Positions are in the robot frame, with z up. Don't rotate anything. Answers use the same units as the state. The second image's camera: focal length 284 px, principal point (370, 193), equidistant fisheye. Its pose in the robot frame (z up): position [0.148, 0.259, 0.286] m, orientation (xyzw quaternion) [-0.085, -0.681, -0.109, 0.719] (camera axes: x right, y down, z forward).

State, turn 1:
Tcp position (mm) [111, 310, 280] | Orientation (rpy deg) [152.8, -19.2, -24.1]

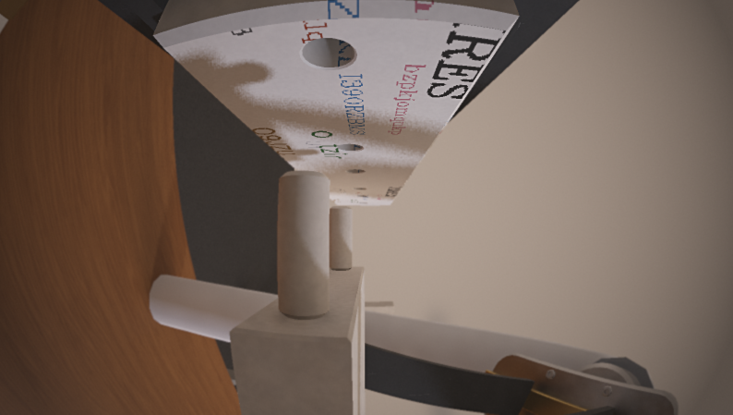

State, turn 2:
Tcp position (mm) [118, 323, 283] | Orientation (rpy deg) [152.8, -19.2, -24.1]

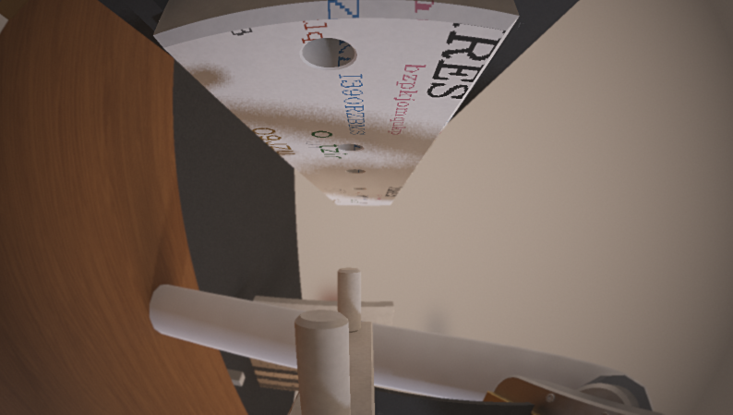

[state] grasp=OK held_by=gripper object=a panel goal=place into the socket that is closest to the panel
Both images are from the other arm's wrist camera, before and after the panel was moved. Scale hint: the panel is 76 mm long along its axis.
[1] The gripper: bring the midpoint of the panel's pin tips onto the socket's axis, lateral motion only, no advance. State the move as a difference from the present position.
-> [0, 0, 0]
